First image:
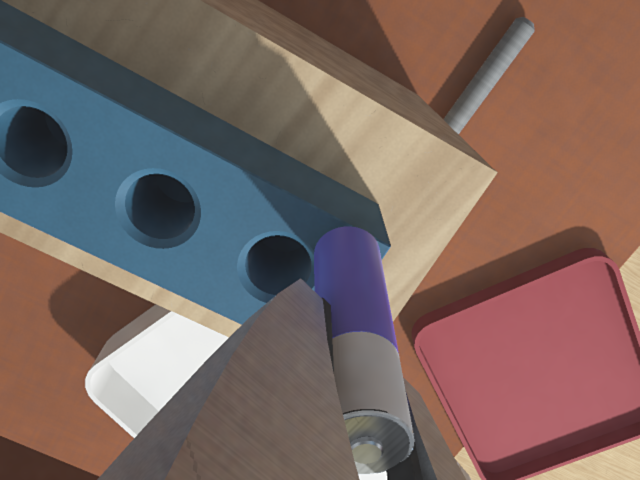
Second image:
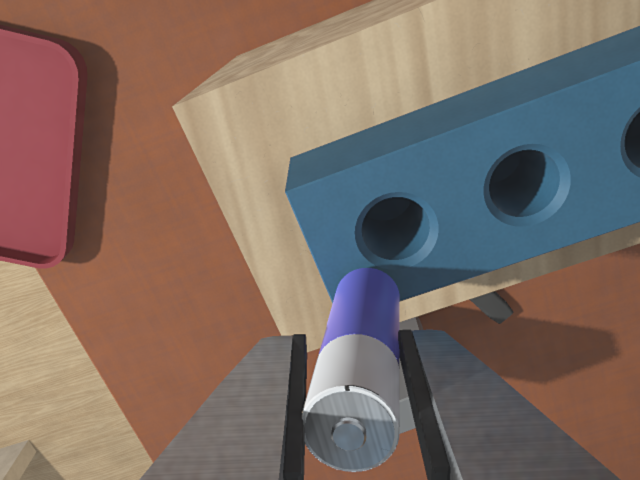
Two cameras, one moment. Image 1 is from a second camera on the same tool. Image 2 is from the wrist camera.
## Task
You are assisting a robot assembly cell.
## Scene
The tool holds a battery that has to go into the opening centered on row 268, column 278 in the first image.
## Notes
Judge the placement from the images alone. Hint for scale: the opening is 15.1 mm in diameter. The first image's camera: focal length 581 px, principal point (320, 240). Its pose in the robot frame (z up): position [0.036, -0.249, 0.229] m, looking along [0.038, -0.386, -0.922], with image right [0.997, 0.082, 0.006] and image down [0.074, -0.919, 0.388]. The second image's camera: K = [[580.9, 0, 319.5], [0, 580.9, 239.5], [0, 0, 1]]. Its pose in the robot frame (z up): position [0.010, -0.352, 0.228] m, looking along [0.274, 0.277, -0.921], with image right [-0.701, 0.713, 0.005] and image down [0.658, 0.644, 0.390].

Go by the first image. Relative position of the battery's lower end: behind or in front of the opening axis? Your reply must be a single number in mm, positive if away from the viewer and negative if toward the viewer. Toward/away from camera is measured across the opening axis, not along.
-5
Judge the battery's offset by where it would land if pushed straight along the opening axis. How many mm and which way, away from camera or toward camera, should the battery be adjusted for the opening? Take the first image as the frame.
5 mm away from the camera.
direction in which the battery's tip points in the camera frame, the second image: [0.13, -0.29, 0.95]
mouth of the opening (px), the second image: (396, 231)
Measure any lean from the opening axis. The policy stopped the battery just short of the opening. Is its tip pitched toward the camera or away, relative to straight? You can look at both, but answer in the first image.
Its tip is pitched toward the camera.
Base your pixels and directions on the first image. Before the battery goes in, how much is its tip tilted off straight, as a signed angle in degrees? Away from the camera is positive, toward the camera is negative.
-10°
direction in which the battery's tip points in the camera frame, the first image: [-0.01, -0.54, 0.84]
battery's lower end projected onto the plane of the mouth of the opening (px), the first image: (346, 249)
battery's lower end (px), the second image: (367, 297)
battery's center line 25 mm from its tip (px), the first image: (354, 330)
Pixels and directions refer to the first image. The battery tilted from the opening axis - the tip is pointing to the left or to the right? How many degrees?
1° left
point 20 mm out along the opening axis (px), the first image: (271, 313)
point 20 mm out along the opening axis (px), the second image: (410, 272)
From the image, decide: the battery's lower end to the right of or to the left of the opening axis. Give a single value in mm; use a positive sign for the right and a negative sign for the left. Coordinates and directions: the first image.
15
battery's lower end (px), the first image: (346, 253)
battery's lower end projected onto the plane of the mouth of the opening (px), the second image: (366, 292)
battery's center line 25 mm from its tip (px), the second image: (360, 349)
